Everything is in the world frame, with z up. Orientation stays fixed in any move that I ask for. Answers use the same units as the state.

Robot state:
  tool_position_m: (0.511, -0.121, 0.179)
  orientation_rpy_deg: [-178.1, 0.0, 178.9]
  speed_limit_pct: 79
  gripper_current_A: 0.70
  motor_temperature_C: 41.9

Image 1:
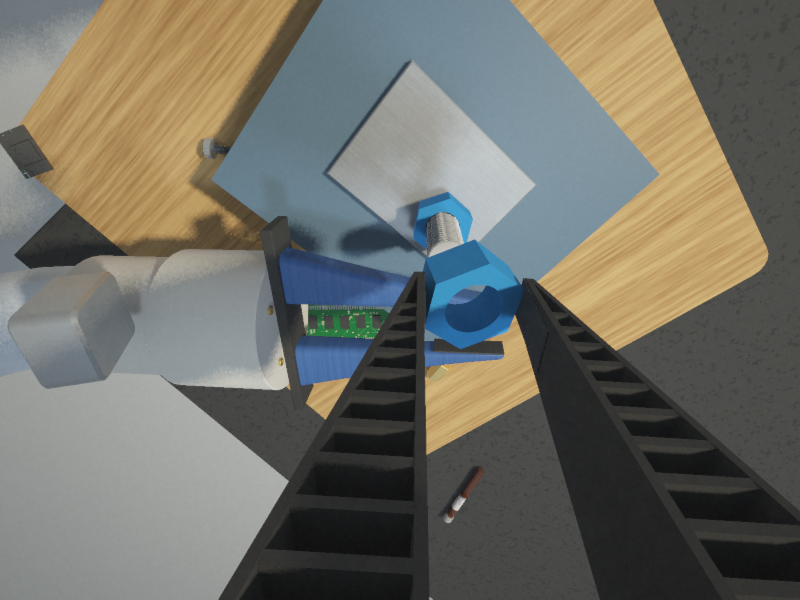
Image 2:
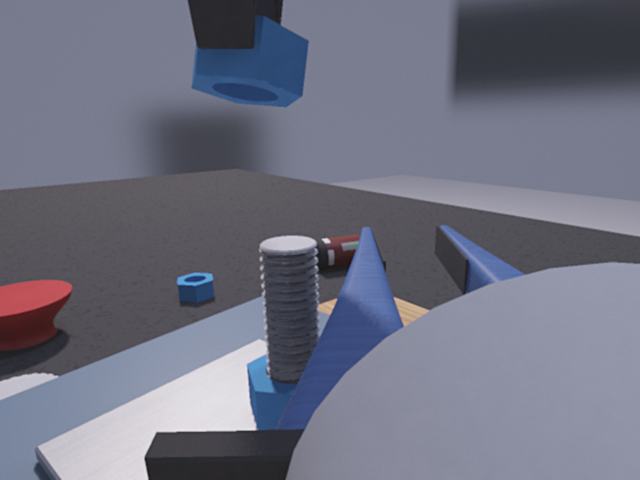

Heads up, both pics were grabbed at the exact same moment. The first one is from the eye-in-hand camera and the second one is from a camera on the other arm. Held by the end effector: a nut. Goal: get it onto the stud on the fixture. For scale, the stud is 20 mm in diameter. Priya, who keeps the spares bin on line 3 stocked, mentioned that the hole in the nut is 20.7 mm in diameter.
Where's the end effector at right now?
(0.511, -0.121, 0.179)

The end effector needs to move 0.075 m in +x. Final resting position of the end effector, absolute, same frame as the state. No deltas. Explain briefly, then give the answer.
Now at (0.511, -0.121, 0.179)
Move by (0.075, 0.000, 0.000)
x: 0.511 + 0.075 = 0.586
y: -0.121 + 0.000 = -0.121
z: 0.179 + 0.000 = 0.179
So: (0.586, -0.121, 0.179)
